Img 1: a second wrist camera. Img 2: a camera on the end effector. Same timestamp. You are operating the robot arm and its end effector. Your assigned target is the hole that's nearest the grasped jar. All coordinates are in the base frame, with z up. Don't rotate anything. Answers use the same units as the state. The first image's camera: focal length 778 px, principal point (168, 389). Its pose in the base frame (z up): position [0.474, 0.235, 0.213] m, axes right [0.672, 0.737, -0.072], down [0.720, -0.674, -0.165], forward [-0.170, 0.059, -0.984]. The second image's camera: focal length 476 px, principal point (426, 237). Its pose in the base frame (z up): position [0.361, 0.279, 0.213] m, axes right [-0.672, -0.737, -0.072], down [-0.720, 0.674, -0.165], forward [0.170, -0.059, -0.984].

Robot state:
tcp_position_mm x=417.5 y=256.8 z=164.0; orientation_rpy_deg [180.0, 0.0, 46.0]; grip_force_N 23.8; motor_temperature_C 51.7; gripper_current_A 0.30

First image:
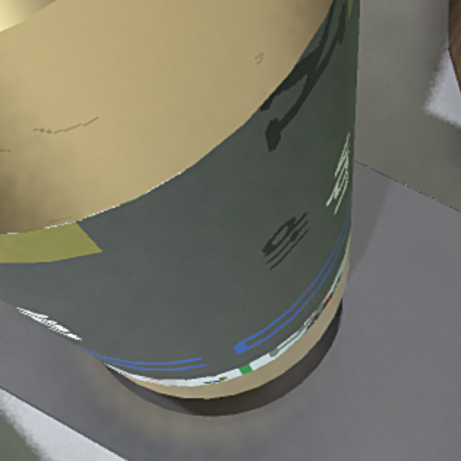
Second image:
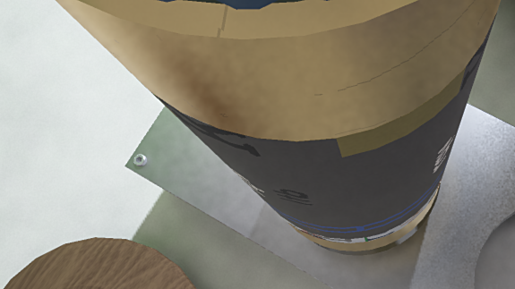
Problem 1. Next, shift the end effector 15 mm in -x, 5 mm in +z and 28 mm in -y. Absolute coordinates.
x=402.5 y=228.8 z=169.0
